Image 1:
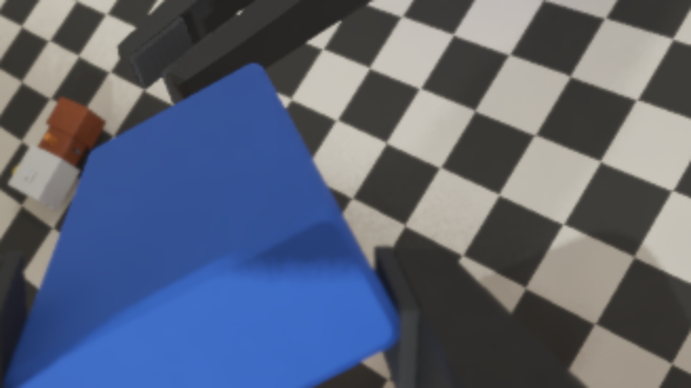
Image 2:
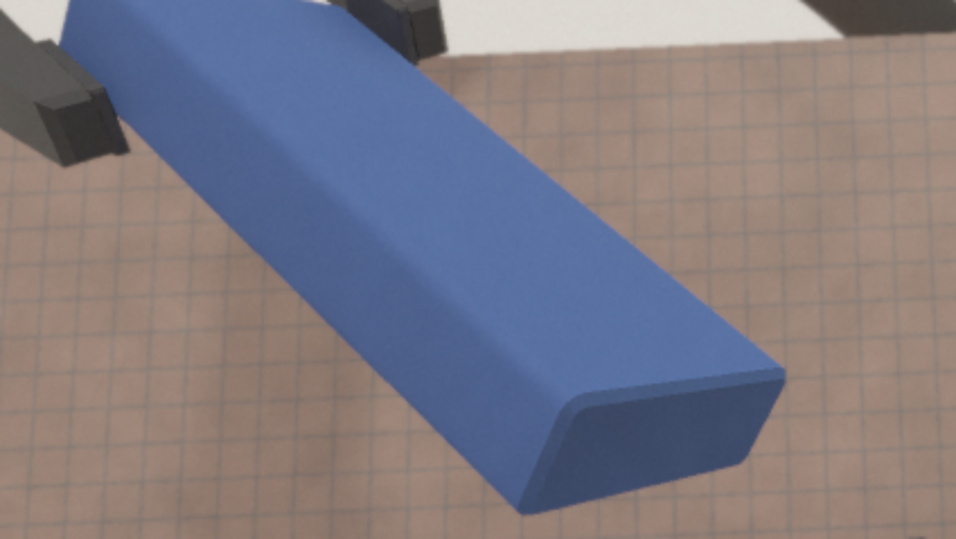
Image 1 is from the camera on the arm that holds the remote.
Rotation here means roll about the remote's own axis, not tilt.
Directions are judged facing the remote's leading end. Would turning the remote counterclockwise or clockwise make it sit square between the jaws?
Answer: counterclockwise
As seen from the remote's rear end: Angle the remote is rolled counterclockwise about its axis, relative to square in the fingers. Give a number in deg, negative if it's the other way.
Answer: +28
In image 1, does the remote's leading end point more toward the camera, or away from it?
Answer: away
